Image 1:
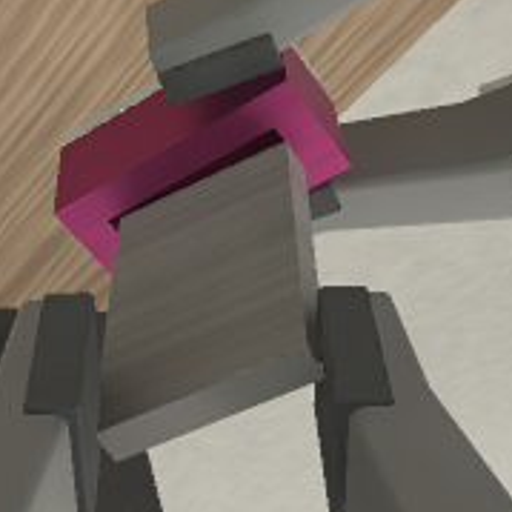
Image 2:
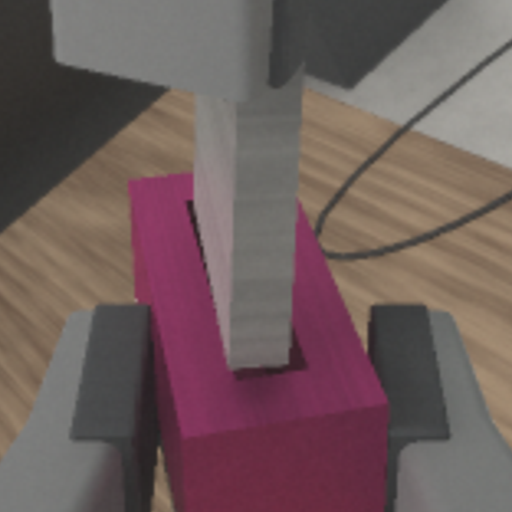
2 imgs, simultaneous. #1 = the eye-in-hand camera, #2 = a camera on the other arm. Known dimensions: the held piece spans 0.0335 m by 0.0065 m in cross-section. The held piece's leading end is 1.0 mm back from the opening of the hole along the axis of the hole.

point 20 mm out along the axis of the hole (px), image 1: [207, 269]
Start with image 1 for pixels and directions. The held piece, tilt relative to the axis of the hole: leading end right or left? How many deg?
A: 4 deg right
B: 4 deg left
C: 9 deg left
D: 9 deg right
A
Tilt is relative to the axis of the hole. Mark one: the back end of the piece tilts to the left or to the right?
left
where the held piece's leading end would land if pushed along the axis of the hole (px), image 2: [236, 284]
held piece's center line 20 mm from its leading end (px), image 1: [209, 270]
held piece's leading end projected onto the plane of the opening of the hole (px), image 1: [210, 189]
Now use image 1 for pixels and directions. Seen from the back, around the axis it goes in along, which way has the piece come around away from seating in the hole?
Clockwise
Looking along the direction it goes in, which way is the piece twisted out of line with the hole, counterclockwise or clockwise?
It's twisted 3° clockwise out of line.
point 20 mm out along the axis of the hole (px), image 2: [237, 131]
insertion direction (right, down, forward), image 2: [0.01, 0.92, 0.39]
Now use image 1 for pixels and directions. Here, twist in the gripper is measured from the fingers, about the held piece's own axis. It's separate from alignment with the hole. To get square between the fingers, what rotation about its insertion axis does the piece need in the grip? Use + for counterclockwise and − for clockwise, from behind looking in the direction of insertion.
-29°
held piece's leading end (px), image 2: [236, 277]
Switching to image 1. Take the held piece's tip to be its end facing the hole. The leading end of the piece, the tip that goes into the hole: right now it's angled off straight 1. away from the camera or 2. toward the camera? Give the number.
1
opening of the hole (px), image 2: [240, 276]
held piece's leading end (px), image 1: [210, 192]
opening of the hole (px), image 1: [201, 190]
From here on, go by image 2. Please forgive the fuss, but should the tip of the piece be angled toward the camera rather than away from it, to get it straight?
No
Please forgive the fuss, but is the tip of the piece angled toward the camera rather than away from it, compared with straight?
Yes
